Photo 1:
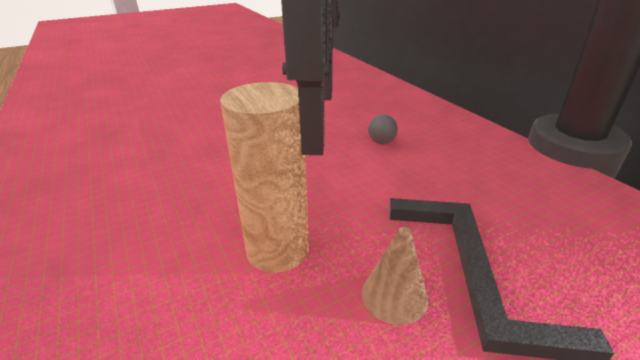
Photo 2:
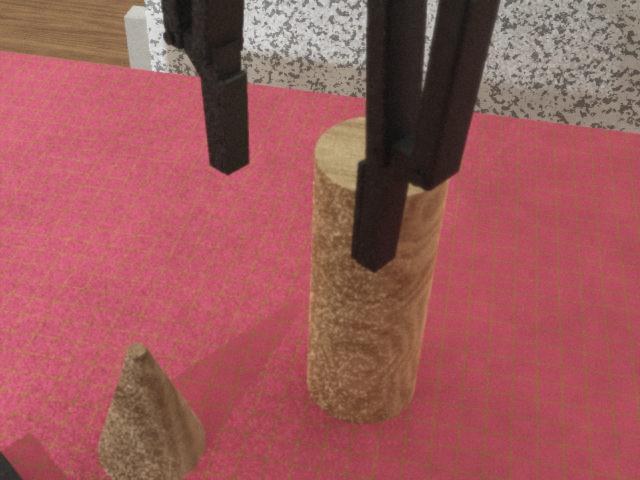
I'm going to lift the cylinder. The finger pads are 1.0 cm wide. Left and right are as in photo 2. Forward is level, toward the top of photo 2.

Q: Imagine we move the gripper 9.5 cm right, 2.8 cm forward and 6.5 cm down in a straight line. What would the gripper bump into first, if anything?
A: The cylinder
